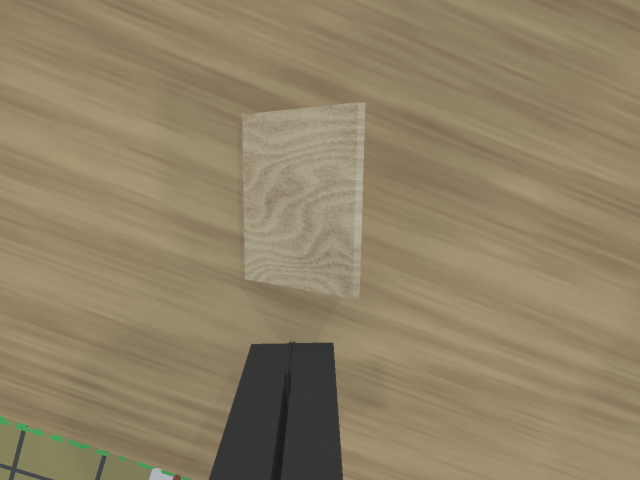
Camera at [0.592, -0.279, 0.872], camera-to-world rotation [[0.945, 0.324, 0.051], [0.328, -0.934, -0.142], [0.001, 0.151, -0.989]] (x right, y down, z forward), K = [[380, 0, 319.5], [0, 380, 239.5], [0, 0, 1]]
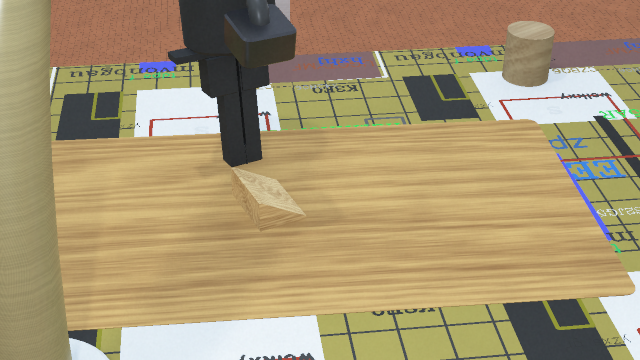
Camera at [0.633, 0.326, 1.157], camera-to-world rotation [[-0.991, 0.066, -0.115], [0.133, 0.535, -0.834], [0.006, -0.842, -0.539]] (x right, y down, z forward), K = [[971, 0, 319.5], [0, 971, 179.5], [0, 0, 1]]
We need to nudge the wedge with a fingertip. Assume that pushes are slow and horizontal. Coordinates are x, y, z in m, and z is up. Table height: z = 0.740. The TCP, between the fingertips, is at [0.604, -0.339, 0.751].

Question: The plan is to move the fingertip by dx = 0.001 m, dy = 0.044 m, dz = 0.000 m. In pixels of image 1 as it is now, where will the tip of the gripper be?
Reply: [340, 243]

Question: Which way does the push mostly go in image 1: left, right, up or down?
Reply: up

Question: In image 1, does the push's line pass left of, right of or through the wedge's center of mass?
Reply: Right of it

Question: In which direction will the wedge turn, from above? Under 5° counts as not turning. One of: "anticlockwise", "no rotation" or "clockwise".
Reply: anticlockwise

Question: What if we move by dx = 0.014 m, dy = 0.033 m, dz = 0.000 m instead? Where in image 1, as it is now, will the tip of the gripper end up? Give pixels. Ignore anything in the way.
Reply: [366, 287]
